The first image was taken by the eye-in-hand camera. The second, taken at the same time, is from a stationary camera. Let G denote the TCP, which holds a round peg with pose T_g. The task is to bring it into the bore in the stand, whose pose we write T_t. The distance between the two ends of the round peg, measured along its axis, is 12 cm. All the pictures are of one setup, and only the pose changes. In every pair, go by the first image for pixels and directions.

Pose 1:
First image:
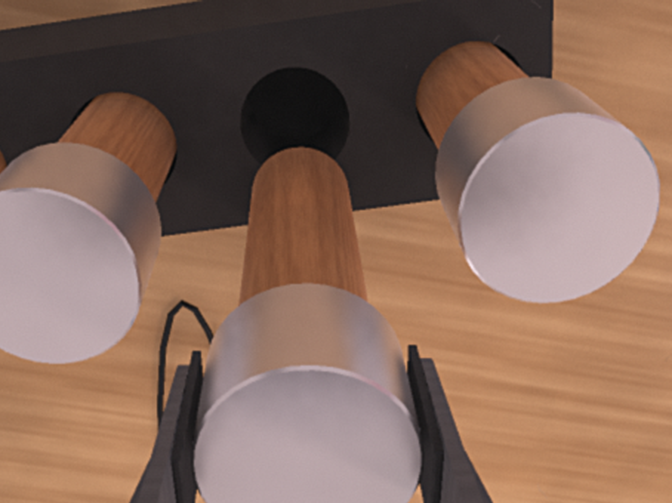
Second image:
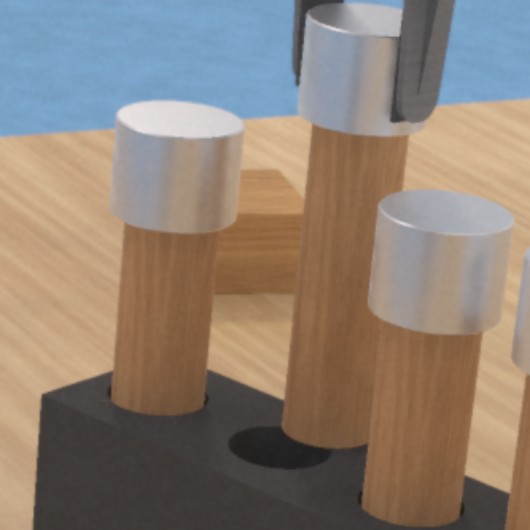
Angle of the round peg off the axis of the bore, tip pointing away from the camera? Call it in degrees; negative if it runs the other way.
0
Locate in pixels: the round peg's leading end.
[300, 194]

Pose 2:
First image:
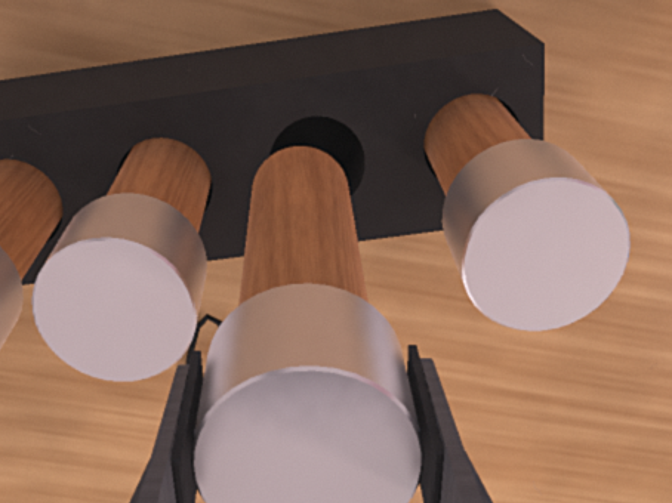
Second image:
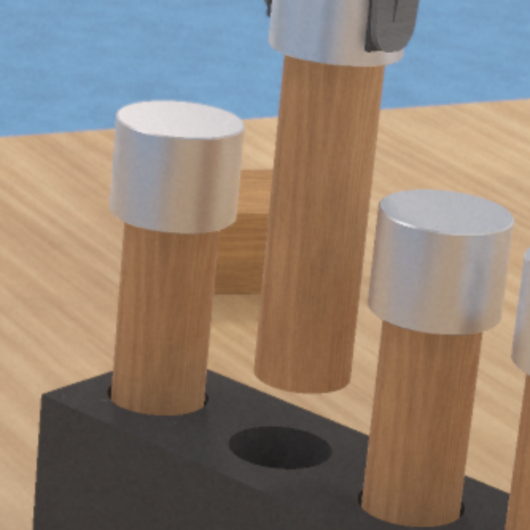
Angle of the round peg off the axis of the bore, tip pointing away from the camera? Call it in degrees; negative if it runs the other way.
0
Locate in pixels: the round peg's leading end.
[300, 193]

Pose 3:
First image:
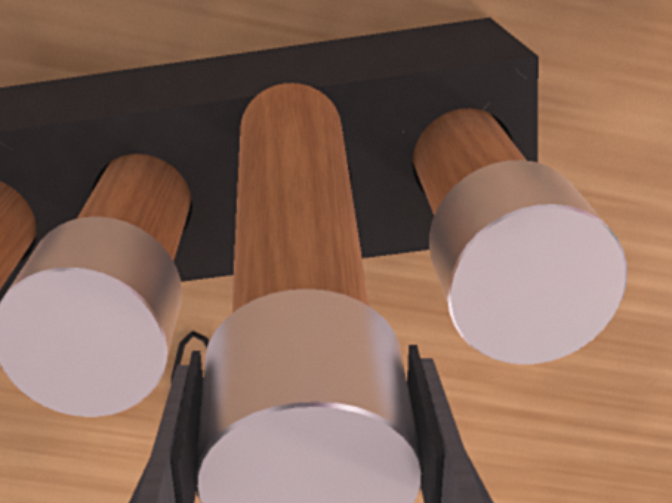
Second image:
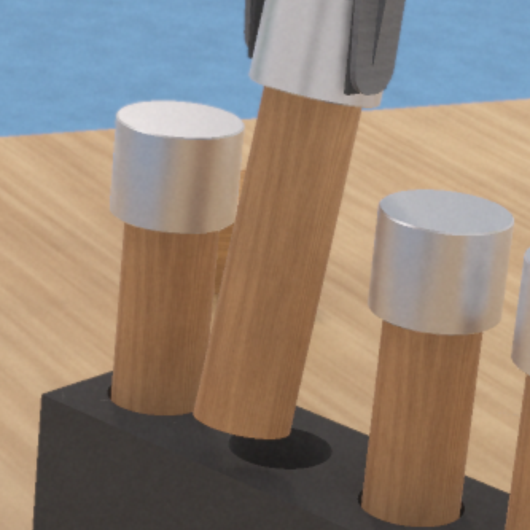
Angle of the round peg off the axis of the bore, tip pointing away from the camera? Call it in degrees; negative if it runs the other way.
-10
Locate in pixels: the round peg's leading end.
[291, 132]

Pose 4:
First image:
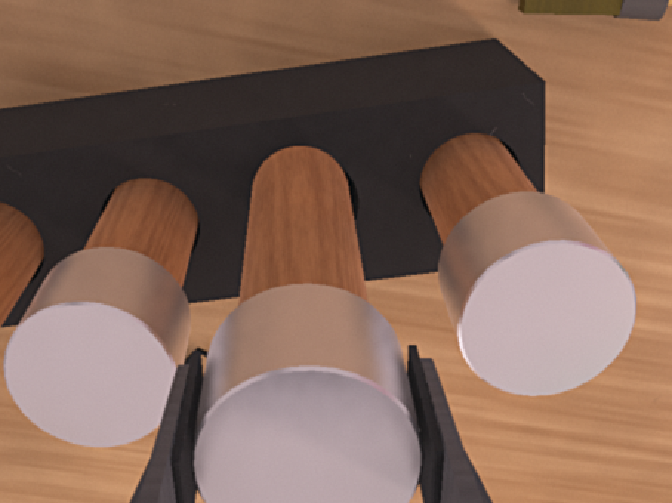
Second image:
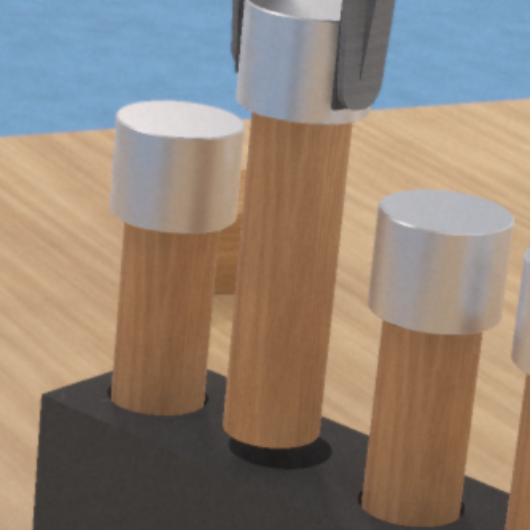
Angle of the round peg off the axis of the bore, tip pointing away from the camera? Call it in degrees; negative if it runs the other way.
0
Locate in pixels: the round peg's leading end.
[300, 193]

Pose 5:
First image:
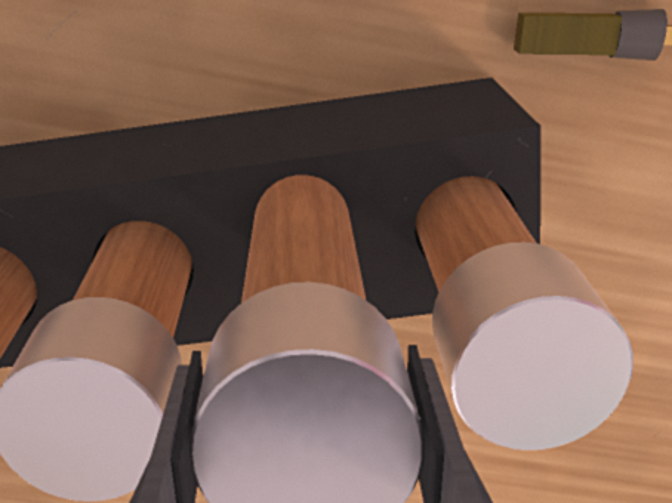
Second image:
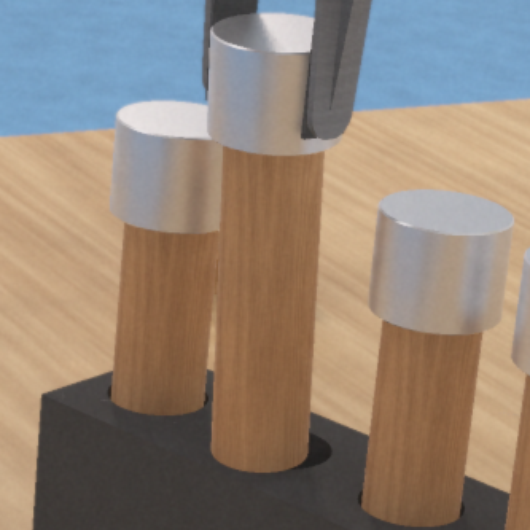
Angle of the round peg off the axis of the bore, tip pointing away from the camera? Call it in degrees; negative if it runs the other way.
4
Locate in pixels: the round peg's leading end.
[302, 222]

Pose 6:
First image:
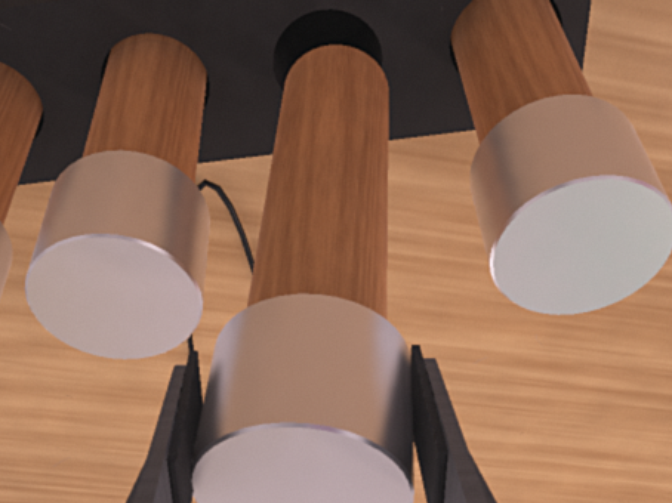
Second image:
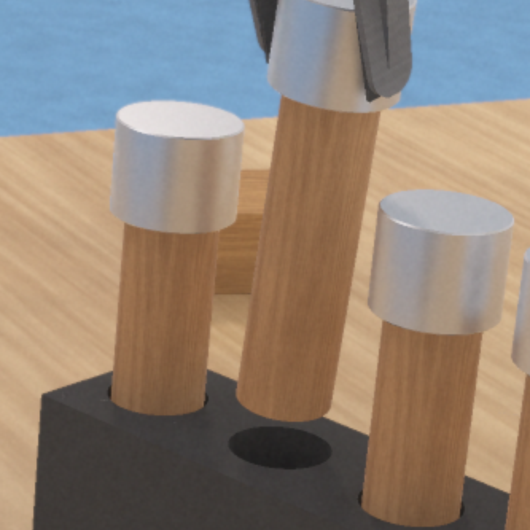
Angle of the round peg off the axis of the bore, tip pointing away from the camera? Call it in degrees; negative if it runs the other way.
1
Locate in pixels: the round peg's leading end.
[336, 94]
